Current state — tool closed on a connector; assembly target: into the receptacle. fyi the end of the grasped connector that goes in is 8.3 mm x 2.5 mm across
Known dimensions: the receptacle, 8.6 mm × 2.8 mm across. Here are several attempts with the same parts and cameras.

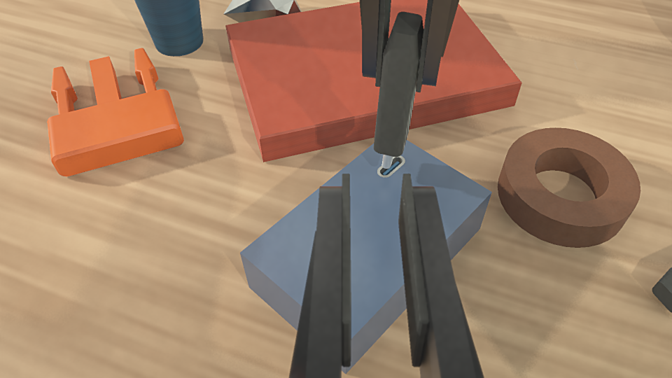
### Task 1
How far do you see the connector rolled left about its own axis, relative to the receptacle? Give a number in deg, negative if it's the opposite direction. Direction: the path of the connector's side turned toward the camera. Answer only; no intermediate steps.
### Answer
-27
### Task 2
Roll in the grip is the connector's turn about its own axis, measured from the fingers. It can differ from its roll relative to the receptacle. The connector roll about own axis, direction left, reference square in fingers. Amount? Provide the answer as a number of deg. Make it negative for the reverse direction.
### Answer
3
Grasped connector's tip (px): [388, 158]
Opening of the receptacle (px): [391, 166]
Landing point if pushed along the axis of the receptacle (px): [387, 168]

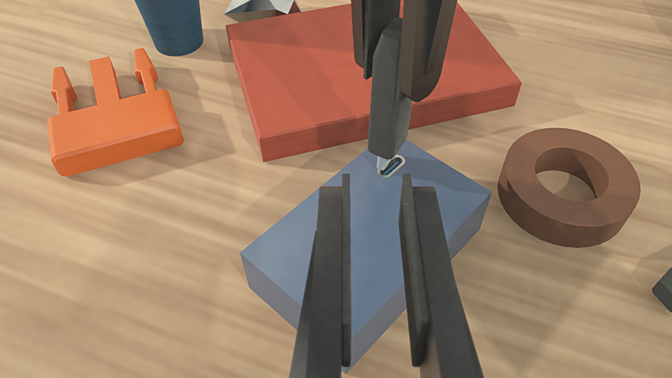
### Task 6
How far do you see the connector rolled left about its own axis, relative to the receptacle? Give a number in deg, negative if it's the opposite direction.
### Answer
-13
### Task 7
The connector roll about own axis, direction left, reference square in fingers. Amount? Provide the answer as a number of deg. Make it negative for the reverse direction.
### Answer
-18
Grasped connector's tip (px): [385, 160]
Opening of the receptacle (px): [391, 166]
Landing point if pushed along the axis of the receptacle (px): [385, 164]

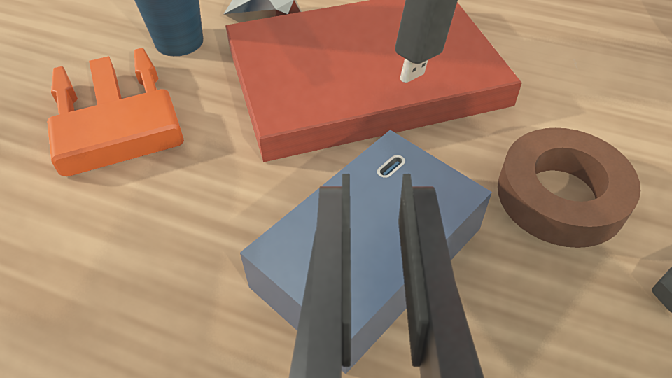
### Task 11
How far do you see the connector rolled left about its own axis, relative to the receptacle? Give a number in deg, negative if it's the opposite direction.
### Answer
2
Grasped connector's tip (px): [412, 76]
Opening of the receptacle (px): [391, 166]
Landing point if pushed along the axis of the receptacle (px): [402, 157]

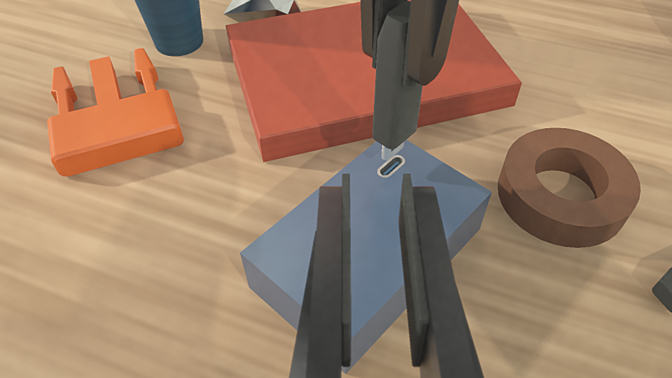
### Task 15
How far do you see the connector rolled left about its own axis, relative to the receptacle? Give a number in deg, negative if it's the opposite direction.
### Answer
0
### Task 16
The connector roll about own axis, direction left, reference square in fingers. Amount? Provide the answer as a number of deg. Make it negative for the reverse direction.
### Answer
0
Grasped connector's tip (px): [392, 151]
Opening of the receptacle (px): [391, 166]
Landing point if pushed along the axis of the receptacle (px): [391, 166]

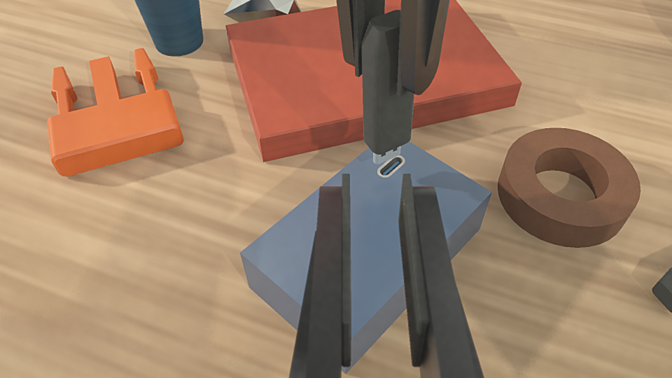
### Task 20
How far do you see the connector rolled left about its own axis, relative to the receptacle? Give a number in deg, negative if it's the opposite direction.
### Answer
20
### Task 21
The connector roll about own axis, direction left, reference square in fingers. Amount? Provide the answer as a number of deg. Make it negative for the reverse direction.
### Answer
25
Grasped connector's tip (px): [386, 157]
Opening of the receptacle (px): [391, 166]
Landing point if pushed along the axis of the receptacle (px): [385, 171]

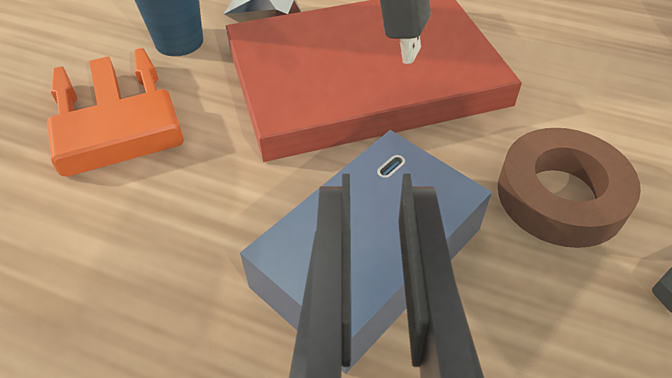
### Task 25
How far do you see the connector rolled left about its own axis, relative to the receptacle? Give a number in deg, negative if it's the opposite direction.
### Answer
-22
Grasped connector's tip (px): [412, 55]
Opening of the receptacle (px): [391, 166]
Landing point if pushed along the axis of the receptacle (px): [398, 174]

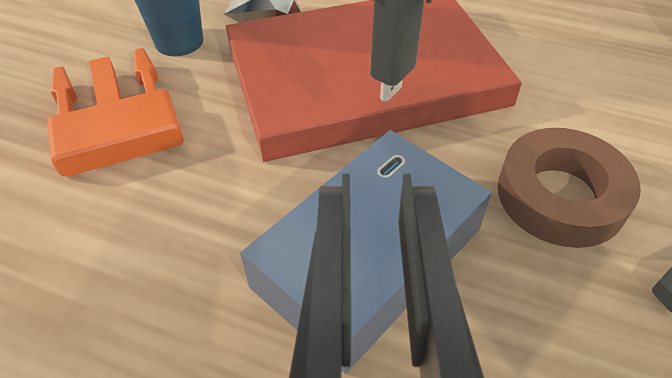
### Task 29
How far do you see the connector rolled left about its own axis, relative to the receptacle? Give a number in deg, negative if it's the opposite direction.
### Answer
-7
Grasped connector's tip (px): [390, 92]
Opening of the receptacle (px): [391, 166]
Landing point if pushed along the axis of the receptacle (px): [385, 153]

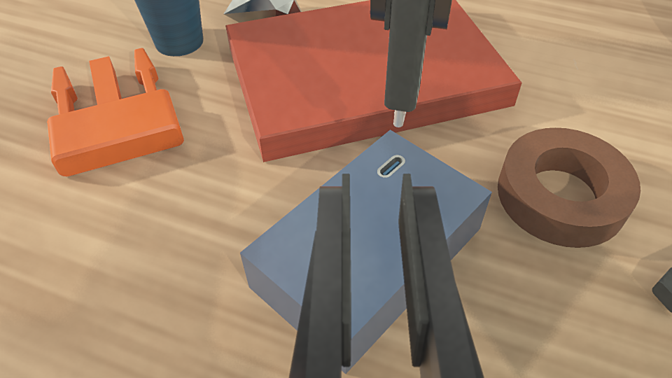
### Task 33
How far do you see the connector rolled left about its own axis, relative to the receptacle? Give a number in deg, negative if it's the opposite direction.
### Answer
-30
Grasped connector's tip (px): [400, 117]
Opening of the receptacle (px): [391, 166]
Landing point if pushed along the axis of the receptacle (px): [395, 161]
